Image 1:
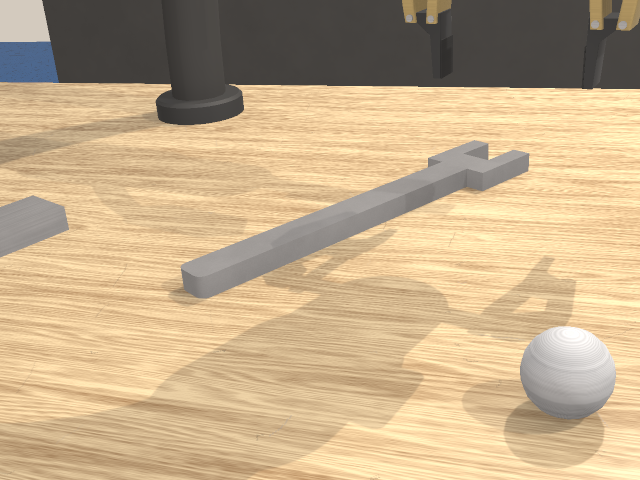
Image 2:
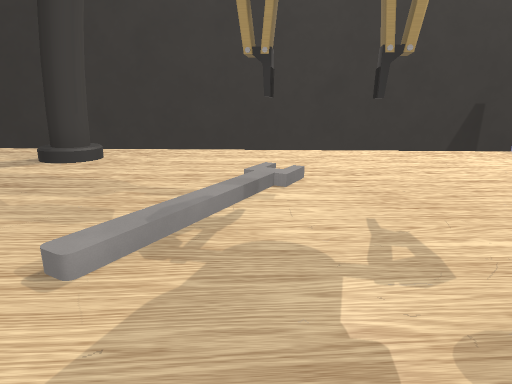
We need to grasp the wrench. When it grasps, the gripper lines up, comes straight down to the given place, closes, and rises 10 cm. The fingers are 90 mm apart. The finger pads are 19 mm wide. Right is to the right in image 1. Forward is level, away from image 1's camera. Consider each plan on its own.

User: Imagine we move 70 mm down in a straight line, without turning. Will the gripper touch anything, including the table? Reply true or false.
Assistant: false

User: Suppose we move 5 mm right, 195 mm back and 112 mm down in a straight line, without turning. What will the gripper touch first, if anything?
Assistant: The table

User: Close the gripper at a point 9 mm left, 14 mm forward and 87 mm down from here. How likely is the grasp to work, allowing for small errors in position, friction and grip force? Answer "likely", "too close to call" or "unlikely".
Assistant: unlikely

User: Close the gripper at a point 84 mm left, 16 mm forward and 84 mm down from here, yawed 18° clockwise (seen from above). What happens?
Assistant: It's held firmly, and lifts cleanly.

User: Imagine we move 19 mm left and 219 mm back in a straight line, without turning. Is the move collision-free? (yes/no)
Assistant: yes

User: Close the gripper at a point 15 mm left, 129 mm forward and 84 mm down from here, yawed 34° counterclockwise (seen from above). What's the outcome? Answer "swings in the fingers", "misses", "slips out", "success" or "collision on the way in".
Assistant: slips out
